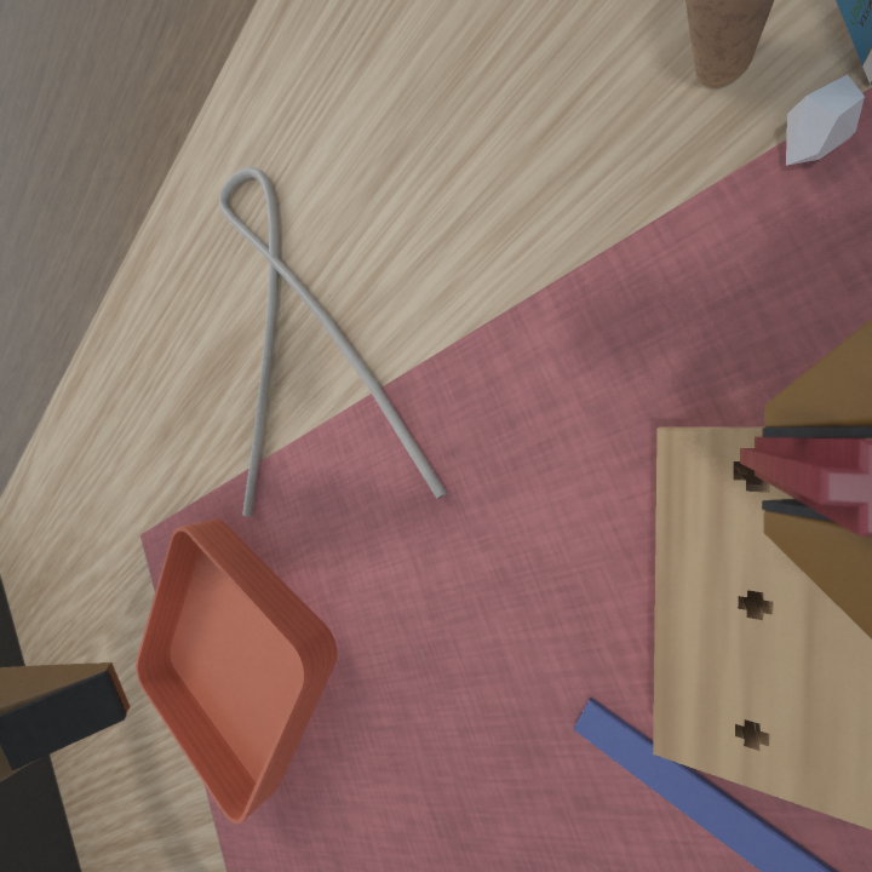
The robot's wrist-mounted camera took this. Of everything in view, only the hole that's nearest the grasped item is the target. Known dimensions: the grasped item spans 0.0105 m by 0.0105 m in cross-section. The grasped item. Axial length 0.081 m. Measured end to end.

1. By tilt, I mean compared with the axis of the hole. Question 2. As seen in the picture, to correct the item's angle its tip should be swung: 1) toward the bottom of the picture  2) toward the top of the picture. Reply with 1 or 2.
2
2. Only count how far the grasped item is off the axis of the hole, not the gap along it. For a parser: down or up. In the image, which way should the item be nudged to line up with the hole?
down
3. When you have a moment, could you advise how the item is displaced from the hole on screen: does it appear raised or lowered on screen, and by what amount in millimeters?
Raised, 5.5 mm
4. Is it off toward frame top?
Yes
